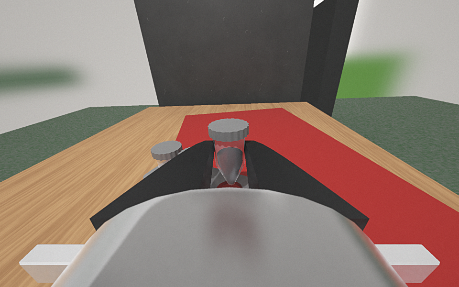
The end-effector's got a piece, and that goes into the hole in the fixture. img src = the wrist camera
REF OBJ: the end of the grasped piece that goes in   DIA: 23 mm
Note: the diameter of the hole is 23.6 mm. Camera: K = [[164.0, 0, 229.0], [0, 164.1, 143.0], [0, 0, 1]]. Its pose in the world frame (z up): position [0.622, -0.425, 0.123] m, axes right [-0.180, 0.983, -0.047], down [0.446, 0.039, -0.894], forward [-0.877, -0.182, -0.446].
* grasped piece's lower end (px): (231, 182)
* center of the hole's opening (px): (229, 189)
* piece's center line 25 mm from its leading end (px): (230, 157)
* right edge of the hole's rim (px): (242, 188)
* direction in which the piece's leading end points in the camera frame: [0.05, 0.90, 0.44]
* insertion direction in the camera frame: [0.05, 0.89, 0.45]
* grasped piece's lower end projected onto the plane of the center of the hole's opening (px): (231, 190)
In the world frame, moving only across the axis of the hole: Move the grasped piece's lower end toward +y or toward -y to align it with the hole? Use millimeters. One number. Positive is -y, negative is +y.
2
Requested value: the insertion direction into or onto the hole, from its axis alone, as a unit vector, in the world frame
[0.00, 0.00, -1.00]
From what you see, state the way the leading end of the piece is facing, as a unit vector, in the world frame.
[0.00, 0.00, -1.00]
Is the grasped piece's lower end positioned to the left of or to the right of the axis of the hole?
right
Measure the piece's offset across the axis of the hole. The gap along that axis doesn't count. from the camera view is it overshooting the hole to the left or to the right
to the right
